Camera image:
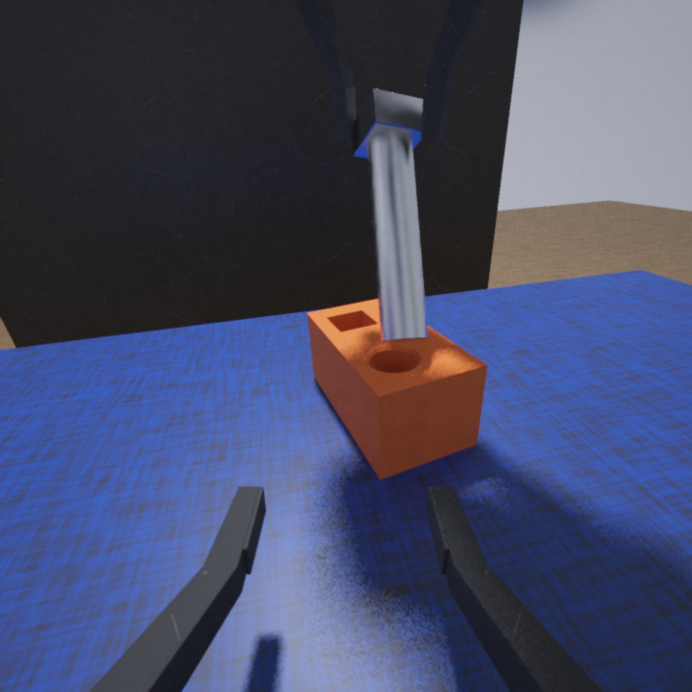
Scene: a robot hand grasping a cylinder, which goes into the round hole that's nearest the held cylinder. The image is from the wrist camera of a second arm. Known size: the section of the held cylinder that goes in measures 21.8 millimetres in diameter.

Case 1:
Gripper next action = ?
Tilt the cylinder's top 5° right and 31° toward the camera, pivoting on its tip. Shift the cylinder 5.1 mm left and 1.0 mm toward the camera. Then slide it straight in.
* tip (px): x=404, y=339
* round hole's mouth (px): x=393, y=358
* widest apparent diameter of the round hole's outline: 49 px
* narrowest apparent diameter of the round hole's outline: 24 px
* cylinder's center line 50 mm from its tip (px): x=396, y=236
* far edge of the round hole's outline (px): x=393, y=347
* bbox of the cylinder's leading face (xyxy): [381, 337, 427, 342]
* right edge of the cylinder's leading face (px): x=427, y=338
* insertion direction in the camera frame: [0.05, 0.89, 0.46]
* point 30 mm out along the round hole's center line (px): x=393, y=299
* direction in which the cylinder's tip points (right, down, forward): [0.07, 1.00, -0.07]
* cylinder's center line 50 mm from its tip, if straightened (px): x=406, y=230
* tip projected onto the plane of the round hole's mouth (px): x=404, y=357
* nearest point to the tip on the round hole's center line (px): x=393, y=340
